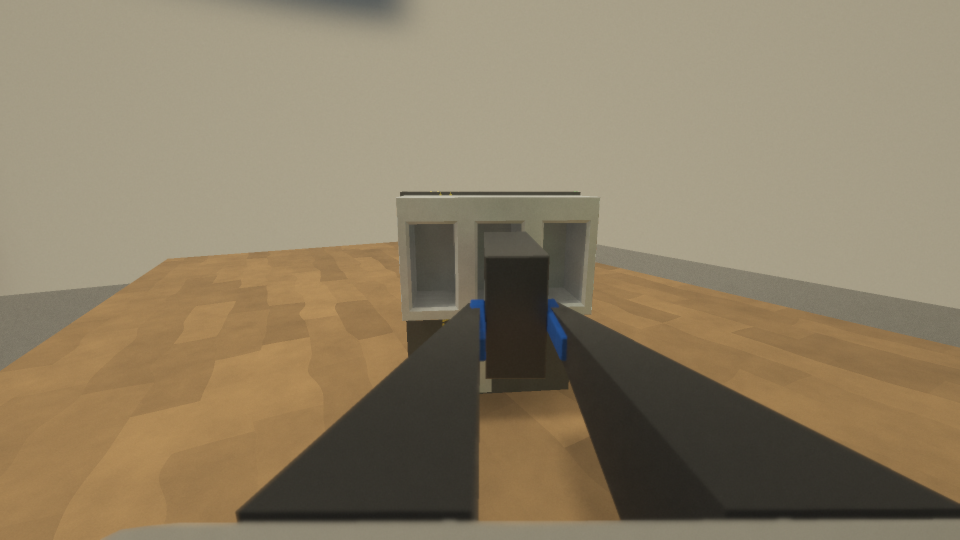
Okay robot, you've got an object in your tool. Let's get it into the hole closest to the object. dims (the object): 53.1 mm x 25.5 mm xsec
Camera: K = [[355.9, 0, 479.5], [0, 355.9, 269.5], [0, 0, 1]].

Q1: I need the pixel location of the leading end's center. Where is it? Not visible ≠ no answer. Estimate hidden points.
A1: x=504, y=274
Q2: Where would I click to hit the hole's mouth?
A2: x=499, y=266
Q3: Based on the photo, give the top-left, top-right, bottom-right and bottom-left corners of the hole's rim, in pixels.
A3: x=477, y=224, x=522, y=223, x=520, y=305, x=477, y=306
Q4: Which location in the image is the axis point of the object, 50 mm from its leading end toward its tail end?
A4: x=511, y=299
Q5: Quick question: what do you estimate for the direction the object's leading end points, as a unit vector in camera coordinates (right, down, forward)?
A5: [0.01, -0.23, 0.97]
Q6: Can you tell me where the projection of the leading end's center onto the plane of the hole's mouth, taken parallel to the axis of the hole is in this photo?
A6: x=499, y=266
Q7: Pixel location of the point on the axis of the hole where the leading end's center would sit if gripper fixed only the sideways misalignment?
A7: x=504, y=273
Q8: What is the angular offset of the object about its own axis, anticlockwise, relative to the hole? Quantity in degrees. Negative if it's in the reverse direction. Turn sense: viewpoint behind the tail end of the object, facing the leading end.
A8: 1
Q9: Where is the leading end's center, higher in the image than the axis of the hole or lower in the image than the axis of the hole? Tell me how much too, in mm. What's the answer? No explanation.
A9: lower, 0.3 mm
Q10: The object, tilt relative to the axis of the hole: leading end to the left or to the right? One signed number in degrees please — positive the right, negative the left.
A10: 6
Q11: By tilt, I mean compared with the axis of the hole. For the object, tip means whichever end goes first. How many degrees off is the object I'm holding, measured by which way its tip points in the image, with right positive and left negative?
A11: 6°
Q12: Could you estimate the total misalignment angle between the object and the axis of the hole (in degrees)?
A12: 6°
